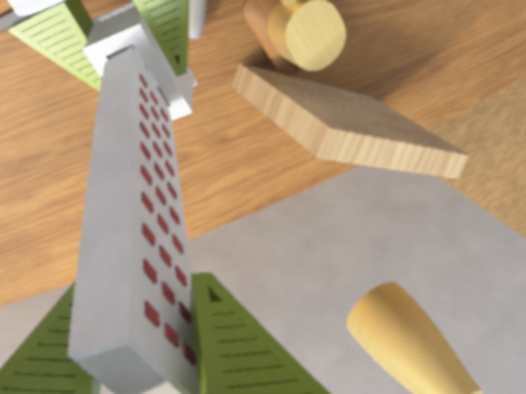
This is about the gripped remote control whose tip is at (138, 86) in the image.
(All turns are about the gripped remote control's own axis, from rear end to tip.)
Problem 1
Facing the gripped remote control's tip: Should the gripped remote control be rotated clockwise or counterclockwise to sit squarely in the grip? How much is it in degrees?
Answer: counterclockwise, 28 degrees

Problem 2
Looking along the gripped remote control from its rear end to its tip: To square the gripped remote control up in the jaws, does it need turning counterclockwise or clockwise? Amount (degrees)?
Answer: clockwise, 28 degrees

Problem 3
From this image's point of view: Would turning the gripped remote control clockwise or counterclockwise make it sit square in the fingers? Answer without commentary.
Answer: clockwise

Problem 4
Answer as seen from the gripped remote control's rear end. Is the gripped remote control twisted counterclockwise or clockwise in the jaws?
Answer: counterclockwise
